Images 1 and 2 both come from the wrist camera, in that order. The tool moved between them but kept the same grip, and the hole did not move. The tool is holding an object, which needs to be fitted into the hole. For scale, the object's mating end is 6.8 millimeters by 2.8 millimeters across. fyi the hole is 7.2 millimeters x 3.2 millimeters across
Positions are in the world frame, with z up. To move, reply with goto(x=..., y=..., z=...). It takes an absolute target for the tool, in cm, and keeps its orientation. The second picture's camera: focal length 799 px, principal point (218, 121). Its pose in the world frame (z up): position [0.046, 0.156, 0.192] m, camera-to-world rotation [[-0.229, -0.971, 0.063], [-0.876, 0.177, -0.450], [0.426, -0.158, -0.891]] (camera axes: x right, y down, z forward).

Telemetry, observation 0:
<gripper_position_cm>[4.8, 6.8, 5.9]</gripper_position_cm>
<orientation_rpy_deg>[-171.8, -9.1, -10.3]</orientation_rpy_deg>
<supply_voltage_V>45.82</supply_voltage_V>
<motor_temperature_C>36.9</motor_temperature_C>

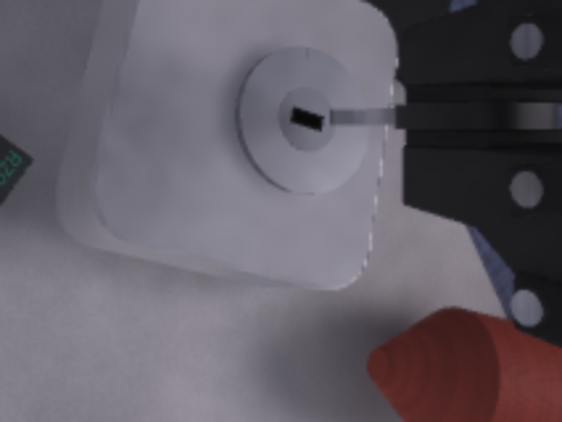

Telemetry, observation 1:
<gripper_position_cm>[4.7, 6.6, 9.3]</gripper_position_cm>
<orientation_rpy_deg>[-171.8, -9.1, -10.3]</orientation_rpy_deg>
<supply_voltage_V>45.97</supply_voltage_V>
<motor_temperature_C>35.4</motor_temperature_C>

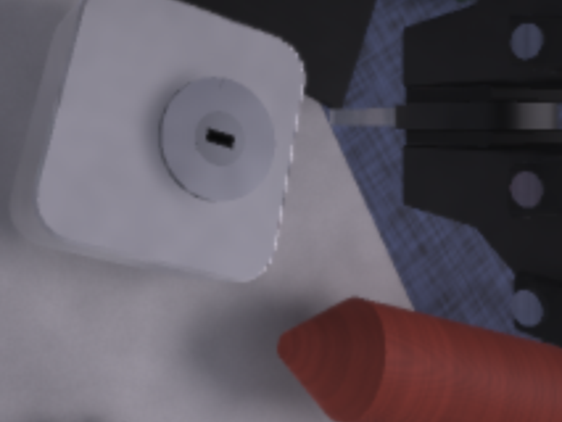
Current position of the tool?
[4.7, 6.6, 9.3]

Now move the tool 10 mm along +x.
goto(x=5.7, y=6.6, z=9.3)

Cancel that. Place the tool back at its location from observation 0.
goto(x=4.8, y=6.8, z=5.9)

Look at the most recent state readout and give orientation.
[-171.8, -9.1, -10.3]
